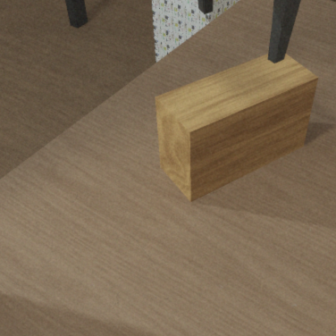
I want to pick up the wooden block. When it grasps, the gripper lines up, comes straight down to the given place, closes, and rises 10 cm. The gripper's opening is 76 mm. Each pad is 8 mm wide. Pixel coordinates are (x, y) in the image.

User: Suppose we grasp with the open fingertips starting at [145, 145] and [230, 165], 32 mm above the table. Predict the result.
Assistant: It slips out as the fingers close.
